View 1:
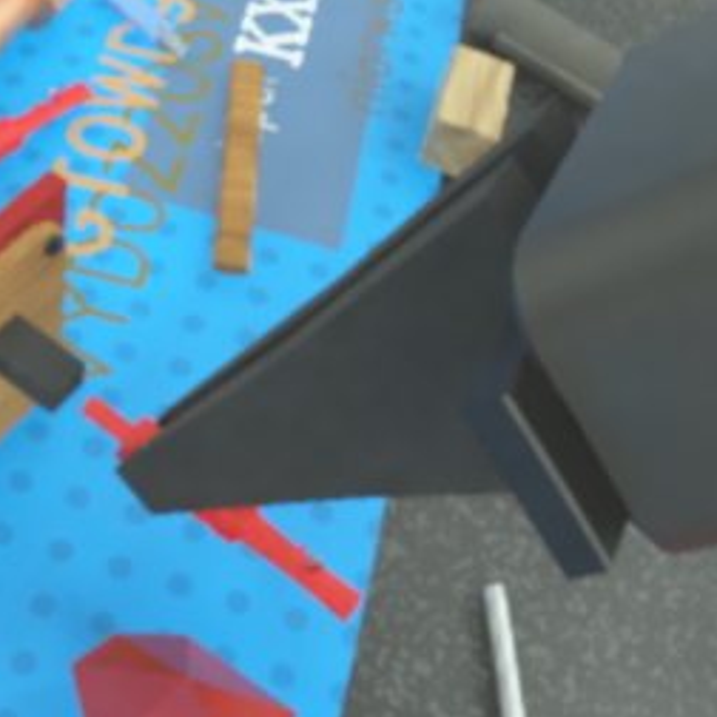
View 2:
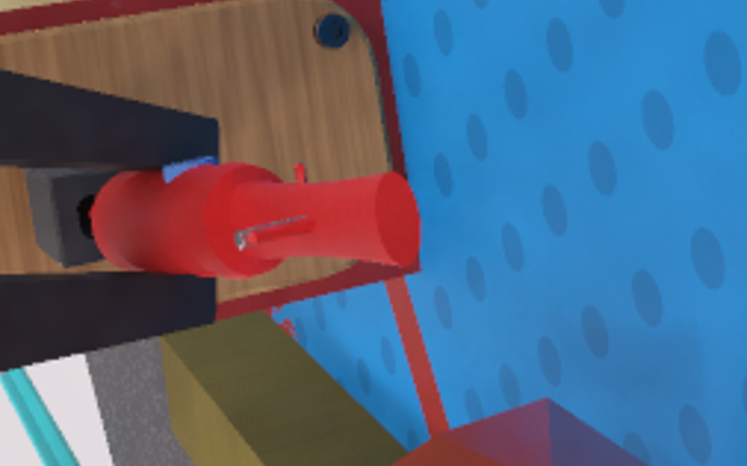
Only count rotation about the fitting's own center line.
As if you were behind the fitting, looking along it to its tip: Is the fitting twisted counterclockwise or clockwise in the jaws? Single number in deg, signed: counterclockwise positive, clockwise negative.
12
